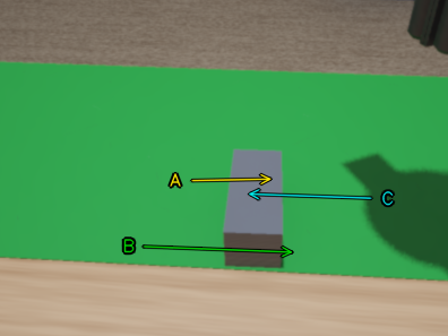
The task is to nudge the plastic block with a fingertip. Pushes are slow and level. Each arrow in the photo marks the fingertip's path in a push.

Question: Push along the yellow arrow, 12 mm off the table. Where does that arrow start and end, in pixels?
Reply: From [192, 180] to [270, 179]

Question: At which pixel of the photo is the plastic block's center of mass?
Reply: [255, 204]

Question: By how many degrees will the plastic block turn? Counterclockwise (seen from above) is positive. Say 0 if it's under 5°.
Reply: -47
